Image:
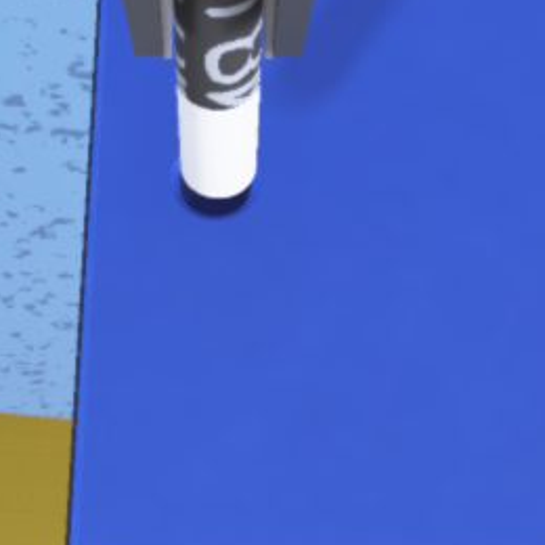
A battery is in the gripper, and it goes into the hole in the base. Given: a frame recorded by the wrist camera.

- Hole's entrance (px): x=215, y=179
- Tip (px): x=218, y=166
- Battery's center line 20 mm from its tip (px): x=218, y=82
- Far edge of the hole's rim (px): x=215, y=147
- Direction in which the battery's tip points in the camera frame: [0.00, 0.52, 0.85]
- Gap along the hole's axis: 8.2 mm
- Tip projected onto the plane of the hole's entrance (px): x=218, y=194
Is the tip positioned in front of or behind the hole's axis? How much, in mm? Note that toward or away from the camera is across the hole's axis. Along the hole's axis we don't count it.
In front, 2.5 mm
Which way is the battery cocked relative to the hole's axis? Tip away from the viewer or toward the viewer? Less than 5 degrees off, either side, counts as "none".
none
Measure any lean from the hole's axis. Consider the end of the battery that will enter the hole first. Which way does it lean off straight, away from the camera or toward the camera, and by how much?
Toward the camera, 3.1°
